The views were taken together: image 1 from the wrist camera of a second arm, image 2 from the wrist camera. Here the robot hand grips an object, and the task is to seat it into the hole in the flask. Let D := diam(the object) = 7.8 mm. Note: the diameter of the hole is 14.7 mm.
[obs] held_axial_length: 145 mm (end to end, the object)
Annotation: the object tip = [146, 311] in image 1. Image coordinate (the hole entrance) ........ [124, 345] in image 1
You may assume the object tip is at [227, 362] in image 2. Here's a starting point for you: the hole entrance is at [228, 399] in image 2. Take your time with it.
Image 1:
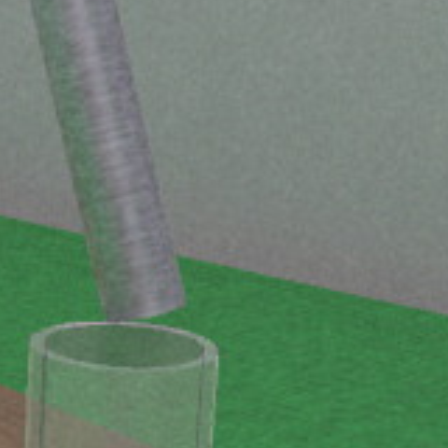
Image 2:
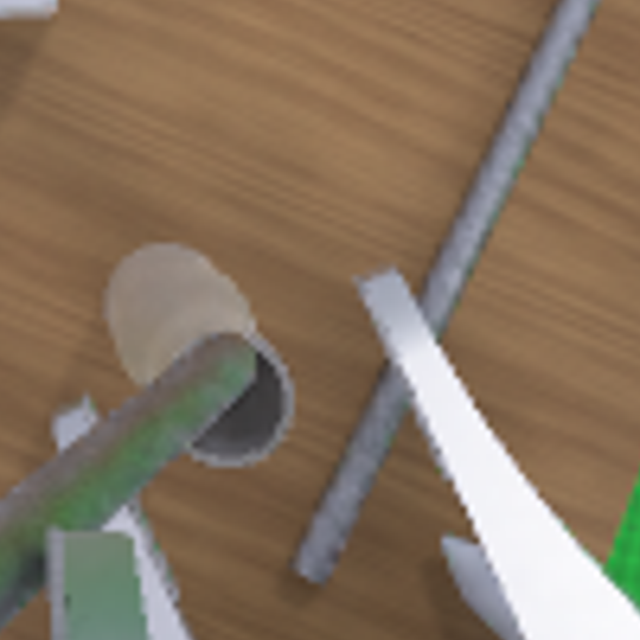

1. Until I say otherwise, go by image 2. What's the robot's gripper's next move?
Swing the object's back end 17 degrees right and 2 degrees toward the top of the picture, pivoting on its leading end. Shift the object 5.0 mm toward the bottom of the picture. Then push it straight in.

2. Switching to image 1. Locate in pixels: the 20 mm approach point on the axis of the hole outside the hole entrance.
[137, 126]

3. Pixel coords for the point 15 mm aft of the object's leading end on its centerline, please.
[108, 155]

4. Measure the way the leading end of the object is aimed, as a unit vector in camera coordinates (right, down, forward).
[0.23, 0.97, 0.08]

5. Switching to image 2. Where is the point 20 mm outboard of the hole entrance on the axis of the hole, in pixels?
[246, 426]

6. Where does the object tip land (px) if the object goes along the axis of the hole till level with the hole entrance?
[225, 359]

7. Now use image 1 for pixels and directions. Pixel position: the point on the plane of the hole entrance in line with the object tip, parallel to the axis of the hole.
[144, 333]
